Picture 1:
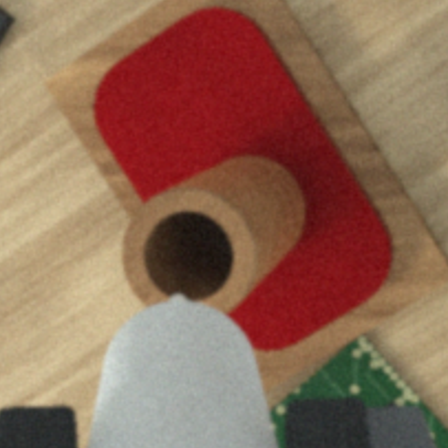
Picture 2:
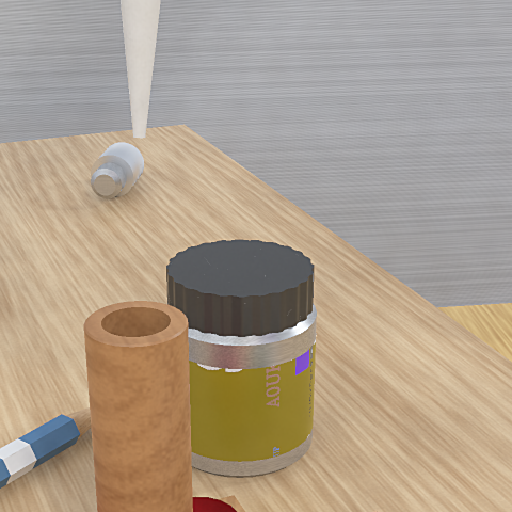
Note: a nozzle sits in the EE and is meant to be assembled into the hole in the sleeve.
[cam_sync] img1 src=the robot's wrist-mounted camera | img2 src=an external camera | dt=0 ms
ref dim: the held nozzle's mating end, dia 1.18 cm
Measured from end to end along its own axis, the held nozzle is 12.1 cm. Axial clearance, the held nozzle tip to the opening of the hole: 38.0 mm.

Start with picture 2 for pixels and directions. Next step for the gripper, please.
Tilt the nozzle's rear end 3 deg left and 11 deg toward the camera, pivoting on its tip. Shift the nozzle 0.24 cm left and 0.54 cm toward the camera. Then push it straight in.
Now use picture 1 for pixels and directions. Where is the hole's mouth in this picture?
(188, 256)
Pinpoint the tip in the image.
(177, 302)
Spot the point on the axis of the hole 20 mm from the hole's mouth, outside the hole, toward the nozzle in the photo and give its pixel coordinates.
(162, 275)
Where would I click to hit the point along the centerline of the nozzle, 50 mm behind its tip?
(180, 382)
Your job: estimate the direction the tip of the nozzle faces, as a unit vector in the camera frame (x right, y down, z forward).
[0.00, -0.19, 0.98]
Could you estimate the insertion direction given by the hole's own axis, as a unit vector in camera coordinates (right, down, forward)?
[0.20, -0.19, 0.96]
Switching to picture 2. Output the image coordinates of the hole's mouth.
(136, 321)
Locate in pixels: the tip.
(139, 137)
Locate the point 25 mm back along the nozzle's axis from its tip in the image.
(140, 6)
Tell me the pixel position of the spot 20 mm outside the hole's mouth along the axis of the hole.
(131, 232)
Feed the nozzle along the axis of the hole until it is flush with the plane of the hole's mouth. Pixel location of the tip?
(147, 310)
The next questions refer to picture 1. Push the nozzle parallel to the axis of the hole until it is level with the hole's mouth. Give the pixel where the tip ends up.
(225, 262)
